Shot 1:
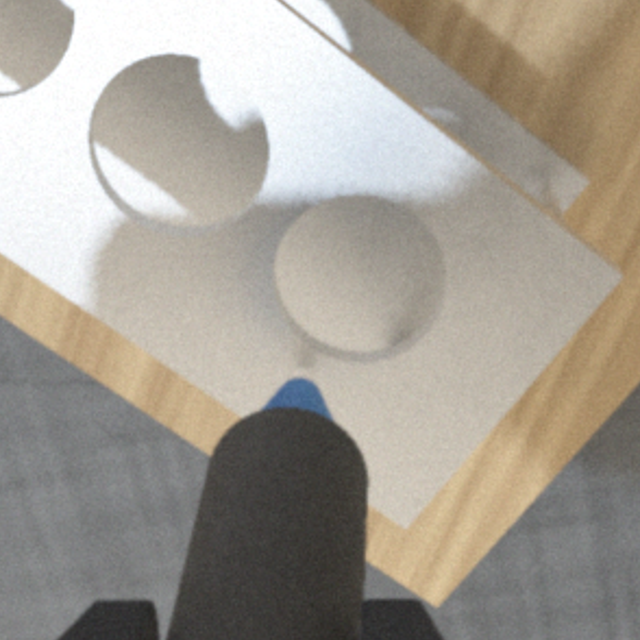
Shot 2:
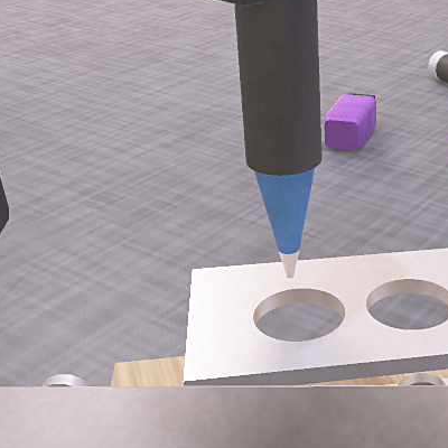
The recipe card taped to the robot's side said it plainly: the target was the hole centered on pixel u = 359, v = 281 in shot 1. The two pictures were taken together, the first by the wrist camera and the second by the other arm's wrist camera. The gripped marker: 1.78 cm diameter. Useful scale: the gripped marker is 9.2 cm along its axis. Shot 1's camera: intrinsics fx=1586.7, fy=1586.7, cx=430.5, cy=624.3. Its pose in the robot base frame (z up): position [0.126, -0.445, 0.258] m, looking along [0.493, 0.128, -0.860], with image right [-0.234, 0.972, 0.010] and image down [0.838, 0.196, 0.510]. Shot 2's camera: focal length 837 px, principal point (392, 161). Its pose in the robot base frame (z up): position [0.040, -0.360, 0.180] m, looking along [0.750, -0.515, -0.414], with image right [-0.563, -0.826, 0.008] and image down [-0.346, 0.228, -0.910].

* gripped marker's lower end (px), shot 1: (303, 373)
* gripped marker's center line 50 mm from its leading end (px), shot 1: (278, 554)
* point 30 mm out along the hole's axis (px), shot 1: (352, 369)
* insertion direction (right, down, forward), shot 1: [-0.01, -0.51, 0.86]
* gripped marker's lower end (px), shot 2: (290, 276)
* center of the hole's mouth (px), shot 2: (299, 313)
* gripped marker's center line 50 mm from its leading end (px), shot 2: (280, 89)
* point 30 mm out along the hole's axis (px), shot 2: (294, 201)
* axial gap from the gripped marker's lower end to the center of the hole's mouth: 1.9 mm
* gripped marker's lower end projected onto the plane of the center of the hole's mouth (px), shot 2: (290, 283)
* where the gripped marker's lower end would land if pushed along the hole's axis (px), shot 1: (304, 368)
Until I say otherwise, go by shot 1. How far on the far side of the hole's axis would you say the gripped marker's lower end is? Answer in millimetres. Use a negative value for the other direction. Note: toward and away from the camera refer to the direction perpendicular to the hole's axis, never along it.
12.5
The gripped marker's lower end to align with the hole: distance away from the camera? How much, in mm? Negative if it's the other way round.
-12.5
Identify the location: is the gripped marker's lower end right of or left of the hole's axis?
left
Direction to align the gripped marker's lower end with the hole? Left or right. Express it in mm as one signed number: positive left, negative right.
-5.6
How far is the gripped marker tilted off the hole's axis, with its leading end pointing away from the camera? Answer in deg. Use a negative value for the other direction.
0.5
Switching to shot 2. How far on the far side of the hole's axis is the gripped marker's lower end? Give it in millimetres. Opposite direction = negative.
13.6
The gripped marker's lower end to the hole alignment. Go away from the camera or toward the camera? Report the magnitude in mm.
toward, 13.6 mm
